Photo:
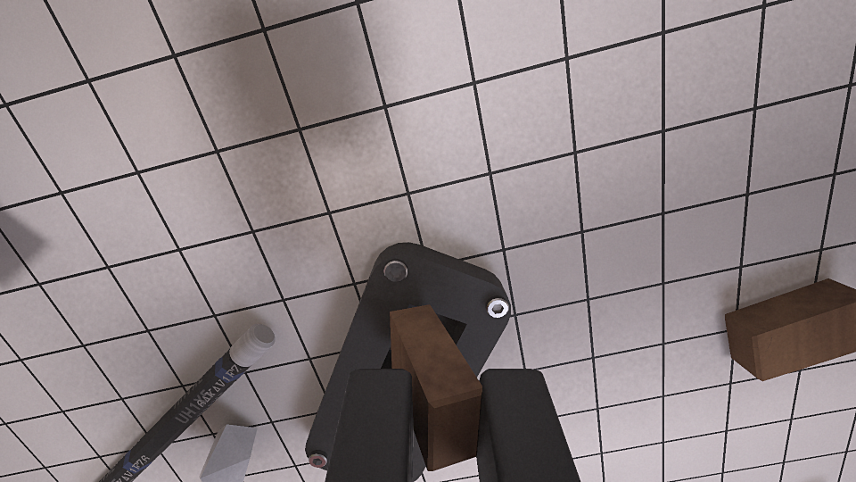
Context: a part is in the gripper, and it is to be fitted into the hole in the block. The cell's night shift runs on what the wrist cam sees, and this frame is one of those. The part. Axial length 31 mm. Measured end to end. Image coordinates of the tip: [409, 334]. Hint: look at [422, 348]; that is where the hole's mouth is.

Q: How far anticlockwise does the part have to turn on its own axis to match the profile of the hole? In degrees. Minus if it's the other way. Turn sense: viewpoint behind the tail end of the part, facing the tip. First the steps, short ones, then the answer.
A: Across its tip, its midline runs from [393, 338] to [425, 331]
Matched to the hole, that would run from [394, 332] to [424, 337]
So it's rolled about 22° anticlockwise
Answer: -22
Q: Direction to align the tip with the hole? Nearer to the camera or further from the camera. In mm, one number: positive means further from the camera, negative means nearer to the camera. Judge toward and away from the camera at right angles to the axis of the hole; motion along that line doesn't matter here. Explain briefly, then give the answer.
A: Tip at [409, 334], hole at [422, 348]
Gap along the axis ≈ 3.7 mm
Pushed straight in, it lands at [410, 326]
Its miss has a component of 21.4 px nearer to the camera
Scale that way ≈ 2.99 px/mm
Offset = 21.4 / 2.99 = 7.2 mm
Answer: 7.2
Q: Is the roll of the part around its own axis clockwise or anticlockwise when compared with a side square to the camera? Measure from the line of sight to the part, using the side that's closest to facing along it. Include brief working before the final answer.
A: Across its tip, its midline runs from [393, 338] to [425, 331]
Square to the camera, that would run from [394, 342] to [424, 327]
So it's rolled about 20° clockwise
Answer: clockwise
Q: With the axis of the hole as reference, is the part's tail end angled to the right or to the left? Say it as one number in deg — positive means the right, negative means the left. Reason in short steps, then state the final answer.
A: Tip at [409, 334]
30 mm back along its center line: [453, 428]
If it were straight, that would be at [404, 433]
The difference has a component of 49.3 px to the right
At about 5.33 px/mm, that's 49.3 / 5.33 = 9.2 mm
Its tail end leans asin(9.2 / 30) = 18° that way, so its tip points to the left
Answer: 18
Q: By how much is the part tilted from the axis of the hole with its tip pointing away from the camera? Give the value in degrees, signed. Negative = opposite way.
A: -1
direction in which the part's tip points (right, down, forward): [-0.32, -0.35, 0.88]
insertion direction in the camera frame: [-0.01, -0.35, 0.94]
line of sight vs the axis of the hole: 38 deg
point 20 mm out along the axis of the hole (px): [422, 404]
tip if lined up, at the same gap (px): [422, 357]
